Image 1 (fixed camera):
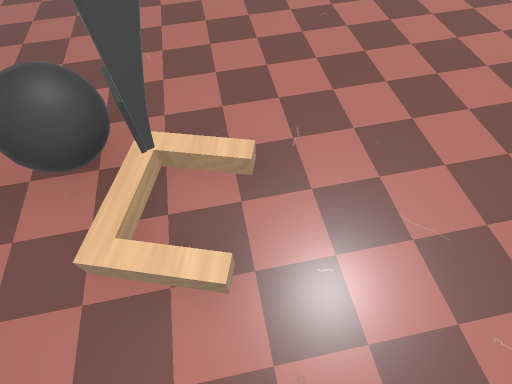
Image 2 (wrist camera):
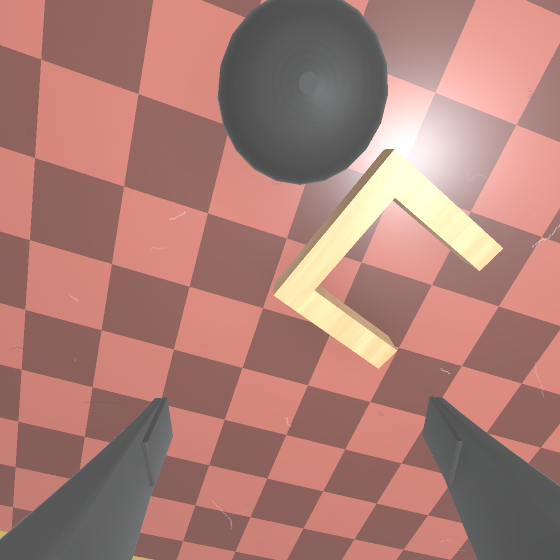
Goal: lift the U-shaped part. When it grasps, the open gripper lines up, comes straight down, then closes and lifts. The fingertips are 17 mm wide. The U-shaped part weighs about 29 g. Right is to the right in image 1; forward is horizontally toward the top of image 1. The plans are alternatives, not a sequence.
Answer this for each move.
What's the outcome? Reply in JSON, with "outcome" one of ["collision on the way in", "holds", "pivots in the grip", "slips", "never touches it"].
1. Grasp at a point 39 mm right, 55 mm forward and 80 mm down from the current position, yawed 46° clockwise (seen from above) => {"outcome": "collision on the way in"}
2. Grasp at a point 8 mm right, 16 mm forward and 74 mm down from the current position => {"outcome": "holds"}
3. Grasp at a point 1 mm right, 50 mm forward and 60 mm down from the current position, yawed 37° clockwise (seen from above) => {"outcome": "collision on the way in"}
